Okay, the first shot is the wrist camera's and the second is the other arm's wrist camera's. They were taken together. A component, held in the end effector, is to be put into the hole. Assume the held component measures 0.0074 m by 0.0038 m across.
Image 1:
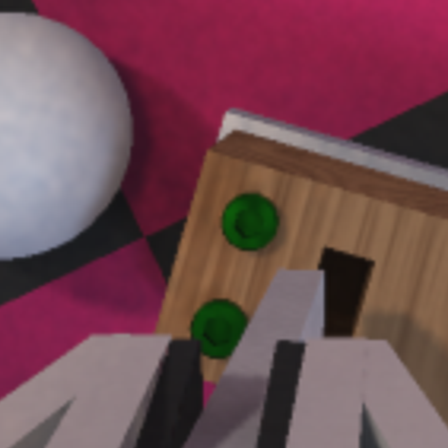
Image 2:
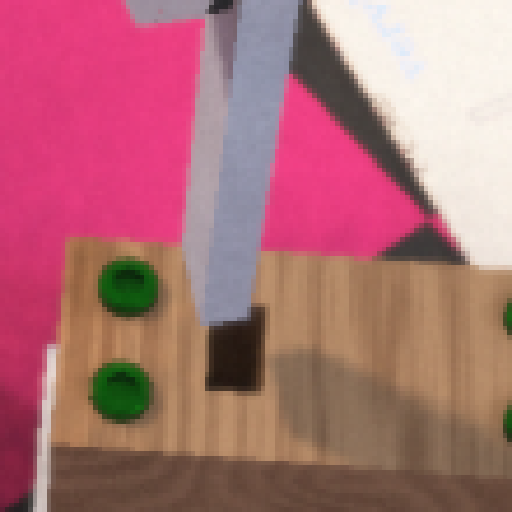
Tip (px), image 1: (300, 314)
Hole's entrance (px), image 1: (336, 298)
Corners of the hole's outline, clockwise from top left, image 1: (323, 245), (375, 261), (349, 351), (297, 336)
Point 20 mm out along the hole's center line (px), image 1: (324, 353)
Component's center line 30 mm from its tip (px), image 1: (259, 421)
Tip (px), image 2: (214, 281)
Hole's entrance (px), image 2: (236, 347)
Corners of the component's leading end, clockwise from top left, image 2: (181, 246), (228, 238), (248, 318), (200, 326)
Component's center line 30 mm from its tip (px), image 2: (245, 47)
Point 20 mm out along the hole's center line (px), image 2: (261, 214)
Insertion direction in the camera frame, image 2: [-0.01, 0.36, 0.93]
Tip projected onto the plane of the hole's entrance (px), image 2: (204, 344)
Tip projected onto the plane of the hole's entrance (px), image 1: (308, 290)

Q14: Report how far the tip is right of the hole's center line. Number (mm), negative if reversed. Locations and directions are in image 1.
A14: -2.5

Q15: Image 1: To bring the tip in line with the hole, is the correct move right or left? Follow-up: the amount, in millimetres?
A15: Right, 2.5 mm

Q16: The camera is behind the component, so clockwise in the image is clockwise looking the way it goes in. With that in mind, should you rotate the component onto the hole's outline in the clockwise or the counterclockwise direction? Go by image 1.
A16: Rotate it in the clockwise direction.

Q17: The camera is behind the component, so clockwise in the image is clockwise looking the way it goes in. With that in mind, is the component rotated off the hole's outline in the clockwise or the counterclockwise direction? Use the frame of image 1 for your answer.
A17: It's rotated off in the counterclockwise direction.

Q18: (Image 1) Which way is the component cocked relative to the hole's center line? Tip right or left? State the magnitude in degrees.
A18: Right, 1°

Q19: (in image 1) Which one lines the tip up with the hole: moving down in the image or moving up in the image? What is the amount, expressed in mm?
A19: Down, 0.8 mm

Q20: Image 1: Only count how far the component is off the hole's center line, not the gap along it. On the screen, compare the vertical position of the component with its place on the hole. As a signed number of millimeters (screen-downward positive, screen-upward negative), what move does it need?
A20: +0.8 mm
